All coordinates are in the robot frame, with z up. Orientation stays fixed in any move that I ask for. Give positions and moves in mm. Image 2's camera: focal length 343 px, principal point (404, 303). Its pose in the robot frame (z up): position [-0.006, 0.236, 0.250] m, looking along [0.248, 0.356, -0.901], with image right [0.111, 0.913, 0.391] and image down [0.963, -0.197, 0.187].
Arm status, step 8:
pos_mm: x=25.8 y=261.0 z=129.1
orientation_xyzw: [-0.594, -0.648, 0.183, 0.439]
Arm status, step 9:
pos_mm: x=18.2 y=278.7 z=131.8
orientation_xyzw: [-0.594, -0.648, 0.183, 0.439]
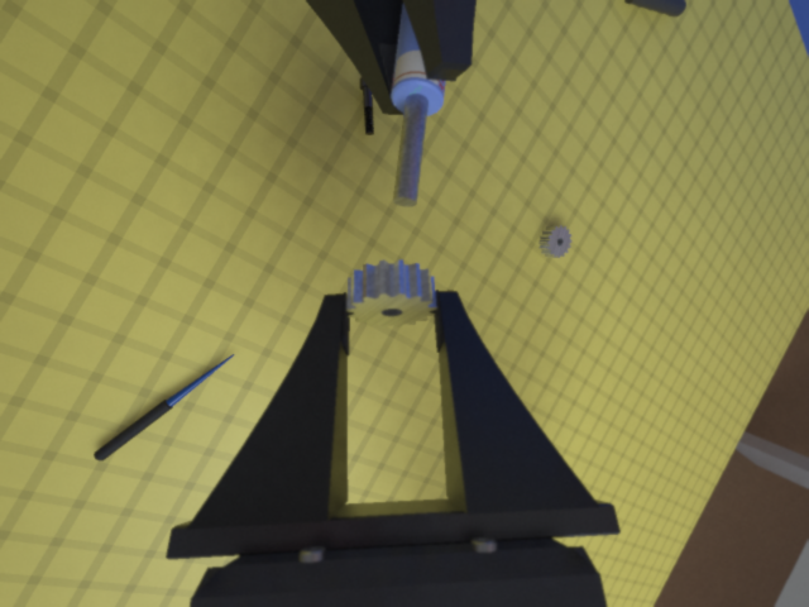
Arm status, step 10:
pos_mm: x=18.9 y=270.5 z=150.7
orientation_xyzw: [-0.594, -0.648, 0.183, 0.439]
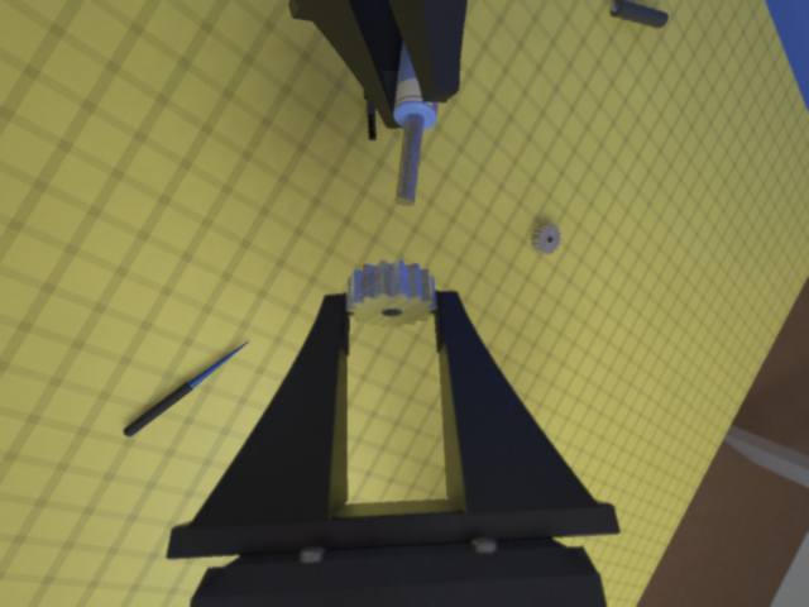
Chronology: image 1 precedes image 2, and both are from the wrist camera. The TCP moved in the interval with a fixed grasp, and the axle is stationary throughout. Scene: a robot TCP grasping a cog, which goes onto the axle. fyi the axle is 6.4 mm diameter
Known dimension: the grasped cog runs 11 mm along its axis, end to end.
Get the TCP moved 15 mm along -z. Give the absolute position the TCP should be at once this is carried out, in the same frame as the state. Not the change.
x=18.9 y=270.5 z=135.7
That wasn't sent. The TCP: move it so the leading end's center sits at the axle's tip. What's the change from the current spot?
x=-23.9 y=9.9 z=-5.2
